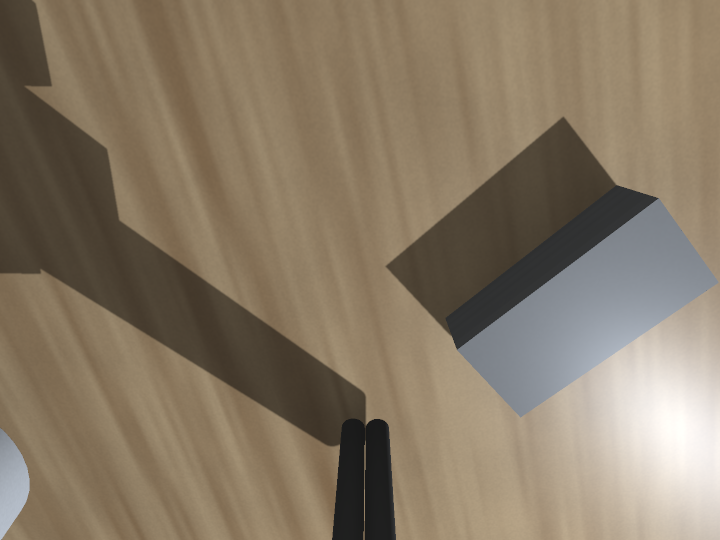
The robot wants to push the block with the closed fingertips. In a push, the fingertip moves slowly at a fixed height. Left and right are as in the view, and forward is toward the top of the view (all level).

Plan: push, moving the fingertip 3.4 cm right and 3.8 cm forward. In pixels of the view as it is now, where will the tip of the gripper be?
(511, 312)

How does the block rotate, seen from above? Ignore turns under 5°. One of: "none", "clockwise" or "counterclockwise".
clockwise
